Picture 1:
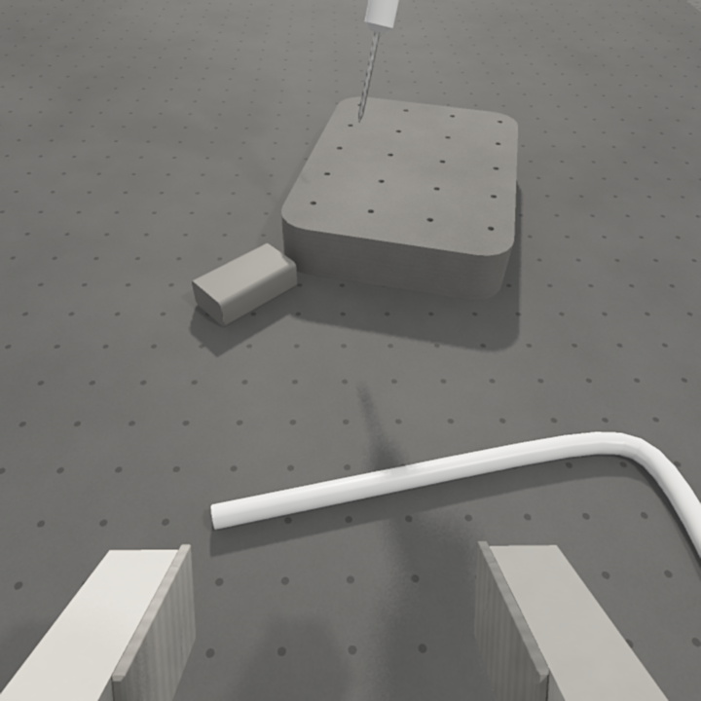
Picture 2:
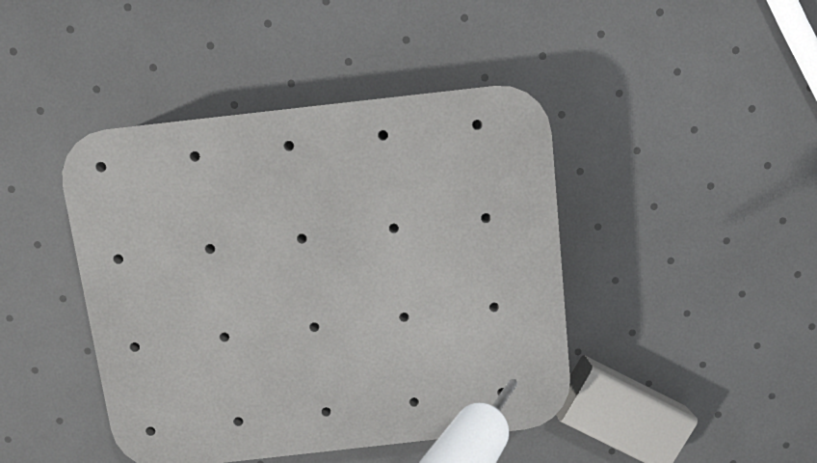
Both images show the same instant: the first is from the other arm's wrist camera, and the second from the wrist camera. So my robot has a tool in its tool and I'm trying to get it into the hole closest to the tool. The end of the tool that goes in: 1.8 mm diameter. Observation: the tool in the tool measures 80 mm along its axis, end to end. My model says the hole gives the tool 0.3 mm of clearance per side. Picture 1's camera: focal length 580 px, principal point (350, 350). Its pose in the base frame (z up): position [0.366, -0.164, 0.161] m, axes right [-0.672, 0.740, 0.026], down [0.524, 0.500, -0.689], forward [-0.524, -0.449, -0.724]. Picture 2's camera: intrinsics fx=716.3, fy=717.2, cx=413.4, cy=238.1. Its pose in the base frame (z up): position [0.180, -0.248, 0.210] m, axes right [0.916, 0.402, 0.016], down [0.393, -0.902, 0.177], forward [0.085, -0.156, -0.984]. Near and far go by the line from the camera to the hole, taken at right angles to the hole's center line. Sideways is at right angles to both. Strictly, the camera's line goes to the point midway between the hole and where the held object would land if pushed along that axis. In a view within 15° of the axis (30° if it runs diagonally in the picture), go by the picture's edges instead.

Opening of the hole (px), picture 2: (494, 307)
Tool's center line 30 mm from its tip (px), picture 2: (480, 431)
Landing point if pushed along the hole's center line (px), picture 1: (355, 208)
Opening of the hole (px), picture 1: (370, 211)
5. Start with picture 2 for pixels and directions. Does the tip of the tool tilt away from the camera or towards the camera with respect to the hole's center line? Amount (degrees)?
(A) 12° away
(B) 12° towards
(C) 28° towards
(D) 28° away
A
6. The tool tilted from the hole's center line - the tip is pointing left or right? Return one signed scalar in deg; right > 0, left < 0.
+16
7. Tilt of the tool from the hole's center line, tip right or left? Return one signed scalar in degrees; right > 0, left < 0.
+16
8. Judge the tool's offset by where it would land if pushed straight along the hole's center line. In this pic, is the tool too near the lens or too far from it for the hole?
Too far
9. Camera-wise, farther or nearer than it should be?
Farther
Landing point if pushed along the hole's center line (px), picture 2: (494, 330)
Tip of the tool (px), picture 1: (359, 122)
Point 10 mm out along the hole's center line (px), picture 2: (499, 318)
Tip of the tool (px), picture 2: (515, 379)
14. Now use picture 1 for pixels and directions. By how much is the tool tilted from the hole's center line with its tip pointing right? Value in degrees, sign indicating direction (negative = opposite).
-9
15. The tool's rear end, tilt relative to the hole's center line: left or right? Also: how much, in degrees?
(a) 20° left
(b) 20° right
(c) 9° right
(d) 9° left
c
